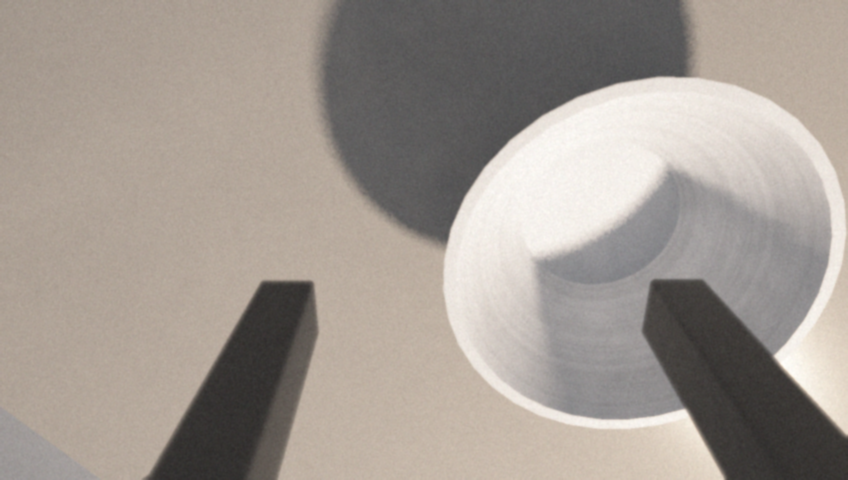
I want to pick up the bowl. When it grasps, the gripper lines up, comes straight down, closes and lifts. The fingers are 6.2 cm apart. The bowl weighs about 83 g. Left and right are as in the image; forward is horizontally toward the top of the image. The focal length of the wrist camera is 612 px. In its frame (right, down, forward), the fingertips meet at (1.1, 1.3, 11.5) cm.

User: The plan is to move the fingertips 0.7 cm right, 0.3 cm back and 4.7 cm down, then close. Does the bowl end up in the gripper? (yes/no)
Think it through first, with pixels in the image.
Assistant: Open fingertips: (374, 223) and (614, 222)
Their height above the table: 4.9 cm
Way in: clear.
Between the pads: nothing. They close 0.3 cm short of it.
Answer: no
